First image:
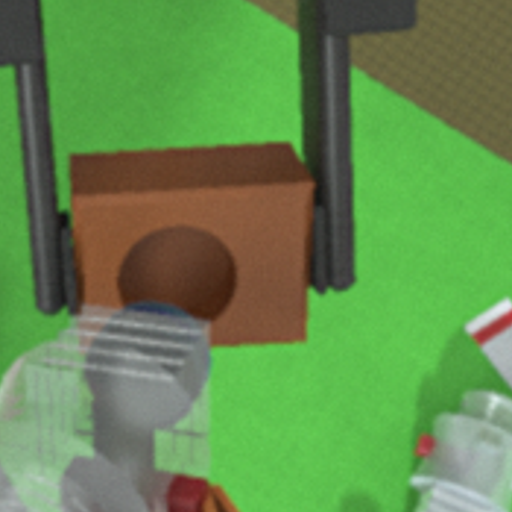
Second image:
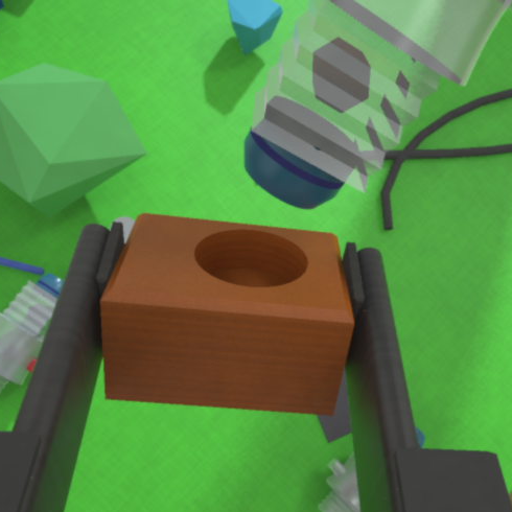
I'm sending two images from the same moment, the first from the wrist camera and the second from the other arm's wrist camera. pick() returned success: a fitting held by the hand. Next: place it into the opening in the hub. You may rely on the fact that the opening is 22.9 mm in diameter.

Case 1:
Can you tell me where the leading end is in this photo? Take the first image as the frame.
(162, 344)
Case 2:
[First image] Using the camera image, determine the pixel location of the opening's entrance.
(177, 281)
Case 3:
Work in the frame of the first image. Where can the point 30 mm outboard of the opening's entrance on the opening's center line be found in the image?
(196, 358)
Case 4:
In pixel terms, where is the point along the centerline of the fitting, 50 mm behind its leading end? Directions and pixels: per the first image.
(62, 496)
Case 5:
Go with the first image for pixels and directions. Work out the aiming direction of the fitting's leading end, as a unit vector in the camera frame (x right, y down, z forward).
[0.39, -0.42, 0.82]
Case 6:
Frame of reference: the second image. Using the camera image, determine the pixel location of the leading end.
(281, 182)
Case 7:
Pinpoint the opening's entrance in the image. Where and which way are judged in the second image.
(251, 256)
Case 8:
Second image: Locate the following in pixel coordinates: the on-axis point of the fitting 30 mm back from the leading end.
(366, 44)
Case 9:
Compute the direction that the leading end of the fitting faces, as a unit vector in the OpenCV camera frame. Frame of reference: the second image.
[-0.51, 0.73, 0.45]
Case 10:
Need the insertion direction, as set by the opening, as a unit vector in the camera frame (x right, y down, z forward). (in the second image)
[-0.14, 0.84, 0.52]
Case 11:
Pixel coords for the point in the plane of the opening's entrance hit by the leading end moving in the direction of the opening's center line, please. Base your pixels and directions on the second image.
(273, 244)
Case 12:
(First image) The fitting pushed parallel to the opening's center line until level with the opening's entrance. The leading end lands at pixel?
(155, 309)
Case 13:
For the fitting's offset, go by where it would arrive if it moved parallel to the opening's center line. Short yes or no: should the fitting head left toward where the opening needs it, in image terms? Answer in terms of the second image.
Yes
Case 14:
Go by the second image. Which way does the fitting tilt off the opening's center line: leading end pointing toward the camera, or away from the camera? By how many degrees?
0 degrees
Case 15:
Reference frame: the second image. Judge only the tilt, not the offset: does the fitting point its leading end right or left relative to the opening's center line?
left
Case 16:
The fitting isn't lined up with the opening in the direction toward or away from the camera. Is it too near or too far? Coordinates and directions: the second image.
Too far
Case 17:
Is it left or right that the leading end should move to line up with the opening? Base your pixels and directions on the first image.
right
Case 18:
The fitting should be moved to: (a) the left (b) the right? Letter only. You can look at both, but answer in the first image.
b
